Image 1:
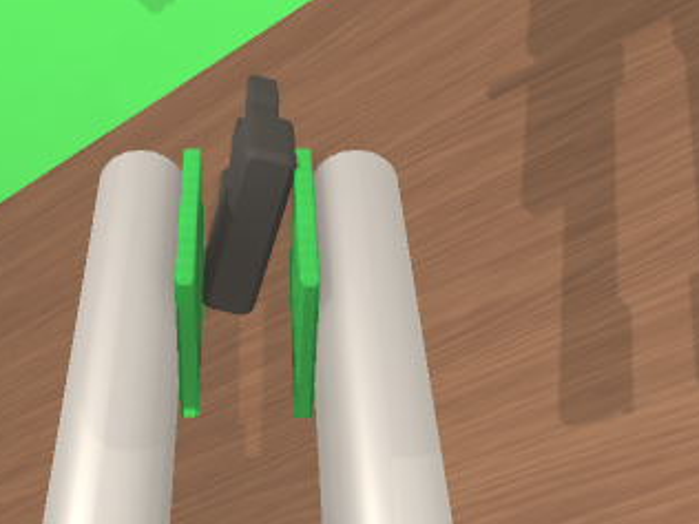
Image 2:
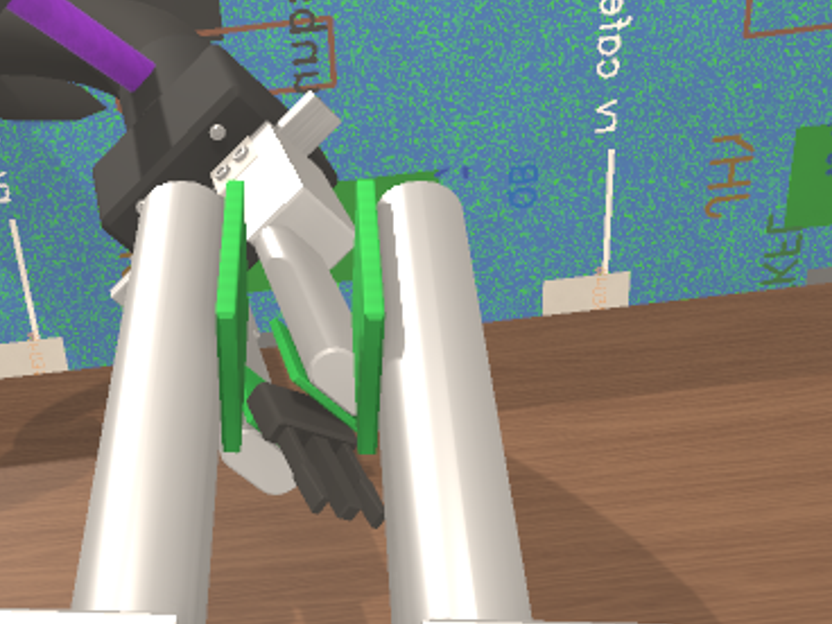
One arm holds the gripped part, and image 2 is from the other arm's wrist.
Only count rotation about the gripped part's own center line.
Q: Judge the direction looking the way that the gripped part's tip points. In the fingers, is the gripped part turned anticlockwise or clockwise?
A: clockwise
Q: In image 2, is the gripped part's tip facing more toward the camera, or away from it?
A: toward
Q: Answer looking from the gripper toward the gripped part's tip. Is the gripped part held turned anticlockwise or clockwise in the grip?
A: clockwise
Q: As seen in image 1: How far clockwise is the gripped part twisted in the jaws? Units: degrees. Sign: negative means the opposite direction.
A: 14.5
